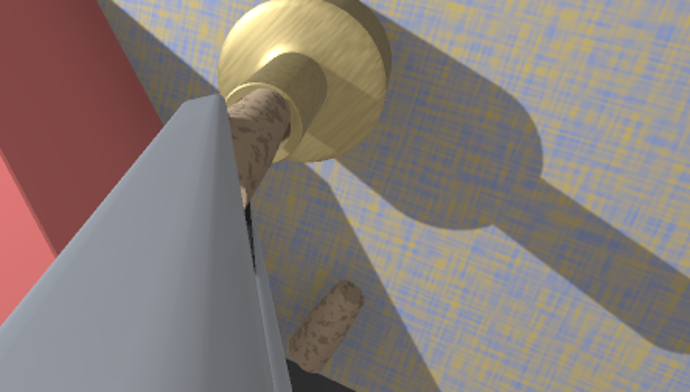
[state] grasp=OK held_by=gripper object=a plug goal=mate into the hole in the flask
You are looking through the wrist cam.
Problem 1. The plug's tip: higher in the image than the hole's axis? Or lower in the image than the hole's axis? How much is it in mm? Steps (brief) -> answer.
Tip at [266, 111], hole at [259, 124]
Gap along the axis ≈ 2.1 mm
Pushed straight in, it lands at [269, 108]
Its miss has a component of 17.4 px toward the top of the picture
Scale that way ≈ 4.32 px/mm
Offset = 17.4 / 4.32 = 4.0 mm
=> 4.0 mm higher
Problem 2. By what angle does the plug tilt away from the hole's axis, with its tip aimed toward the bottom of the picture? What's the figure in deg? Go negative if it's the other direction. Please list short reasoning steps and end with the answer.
Tip at [266, 111]
10 mm back along its center line: [251, 130]
If it were straight, that would be at [253, 126]
The difference has a component of 4.1 px toward the bottom of the picture
At about 4.79 px/mm, that's 4.1 / 4.79 = 0.9 mm
Its back end leans asin(0.9 / 10) = 5° that way, so its tip points toward the top of the picture
=> -5
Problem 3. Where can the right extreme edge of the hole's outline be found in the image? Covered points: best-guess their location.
[290, 128]
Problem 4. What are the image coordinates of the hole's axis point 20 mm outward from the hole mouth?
[229, 159]
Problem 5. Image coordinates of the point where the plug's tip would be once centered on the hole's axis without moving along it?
[256, 127]
